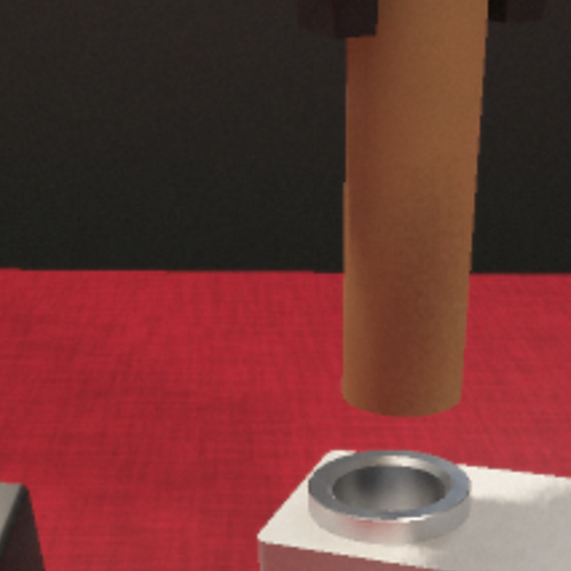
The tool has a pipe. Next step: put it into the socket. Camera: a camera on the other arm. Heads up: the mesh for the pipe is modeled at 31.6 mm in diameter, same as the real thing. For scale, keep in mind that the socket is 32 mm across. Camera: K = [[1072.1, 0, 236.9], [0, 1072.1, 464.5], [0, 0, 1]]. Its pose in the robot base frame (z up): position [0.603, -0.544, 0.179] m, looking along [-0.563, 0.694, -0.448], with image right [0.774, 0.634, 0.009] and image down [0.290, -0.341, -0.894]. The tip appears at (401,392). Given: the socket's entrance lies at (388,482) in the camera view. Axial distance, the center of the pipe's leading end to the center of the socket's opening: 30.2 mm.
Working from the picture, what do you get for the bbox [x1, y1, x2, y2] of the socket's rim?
[332, 459, 444, 507]
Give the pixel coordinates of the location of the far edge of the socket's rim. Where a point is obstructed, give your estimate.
(388,459)
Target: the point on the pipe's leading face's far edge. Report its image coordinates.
(401,370)
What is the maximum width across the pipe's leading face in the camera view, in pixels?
118 px
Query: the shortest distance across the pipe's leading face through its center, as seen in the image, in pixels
46 px
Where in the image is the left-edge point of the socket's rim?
(332,482)
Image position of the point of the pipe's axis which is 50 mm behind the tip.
(408,206)
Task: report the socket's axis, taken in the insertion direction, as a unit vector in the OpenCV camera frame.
[0.06, 0.91, 0.42]
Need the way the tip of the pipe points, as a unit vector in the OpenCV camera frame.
[0.03, 0.89, 0.46]
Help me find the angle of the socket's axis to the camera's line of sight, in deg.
64°
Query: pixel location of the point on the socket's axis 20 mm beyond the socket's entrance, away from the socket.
(388,417)
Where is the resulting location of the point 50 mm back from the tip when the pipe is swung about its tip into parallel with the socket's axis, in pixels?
(401,204)
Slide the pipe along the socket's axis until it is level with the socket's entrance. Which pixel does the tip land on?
(401,493)
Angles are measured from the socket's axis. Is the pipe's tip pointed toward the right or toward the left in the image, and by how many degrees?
Toward the left, 2°
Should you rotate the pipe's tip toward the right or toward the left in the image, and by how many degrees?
Toward the right, 2°
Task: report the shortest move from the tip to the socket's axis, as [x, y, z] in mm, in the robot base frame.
[-6.6, 4.0, -0.4]
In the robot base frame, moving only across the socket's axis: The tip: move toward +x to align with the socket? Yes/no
no
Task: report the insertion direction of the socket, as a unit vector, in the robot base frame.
[0.08, 0.02, -1.00]
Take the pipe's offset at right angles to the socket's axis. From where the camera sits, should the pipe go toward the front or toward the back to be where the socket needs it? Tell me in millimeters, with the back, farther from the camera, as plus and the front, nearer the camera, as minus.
+6.9 mm
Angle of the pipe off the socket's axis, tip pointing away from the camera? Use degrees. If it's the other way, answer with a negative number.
2
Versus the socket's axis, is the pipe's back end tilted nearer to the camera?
yes
